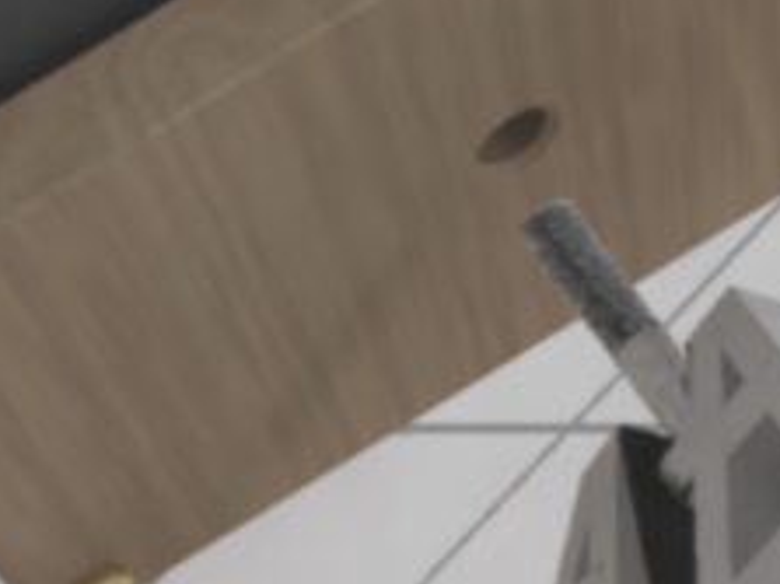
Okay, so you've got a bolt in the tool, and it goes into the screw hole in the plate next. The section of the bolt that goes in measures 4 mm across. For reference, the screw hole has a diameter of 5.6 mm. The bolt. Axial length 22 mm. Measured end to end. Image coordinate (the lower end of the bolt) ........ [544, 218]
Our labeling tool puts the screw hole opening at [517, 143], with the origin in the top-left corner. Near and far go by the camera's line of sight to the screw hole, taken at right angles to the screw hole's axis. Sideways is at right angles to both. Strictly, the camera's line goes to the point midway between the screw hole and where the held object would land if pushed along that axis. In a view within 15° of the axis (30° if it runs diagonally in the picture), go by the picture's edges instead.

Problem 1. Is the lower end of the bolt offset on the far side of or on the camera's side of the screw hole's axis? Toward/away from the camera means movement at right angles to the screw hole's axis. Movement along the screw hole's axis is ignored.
camera's side
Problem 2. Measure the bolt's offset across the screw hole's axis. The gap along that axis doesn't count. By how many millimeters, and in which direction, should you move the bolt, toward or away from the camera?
2 mm away from the camera
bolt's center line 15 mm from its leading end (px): [672, 389]
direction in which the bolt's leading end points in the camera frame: [-0.46, -0.74, 0.49]
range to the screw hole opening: 16.9 cm
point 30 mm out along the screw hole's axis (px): [774, 481]
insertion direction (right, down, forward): [-0.46, -0.74, 0.49]
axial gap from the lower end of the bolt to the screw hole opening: 7 mm
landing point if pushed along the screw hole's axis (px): [488, 144]
